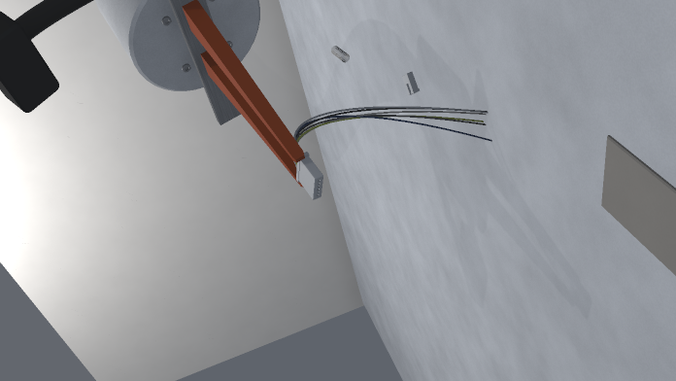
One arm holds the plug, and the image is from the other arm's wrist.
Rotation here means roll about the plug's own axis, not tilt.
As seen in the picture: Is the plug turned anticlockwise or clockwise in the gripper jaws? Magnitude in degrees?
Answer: clockwise, 13°
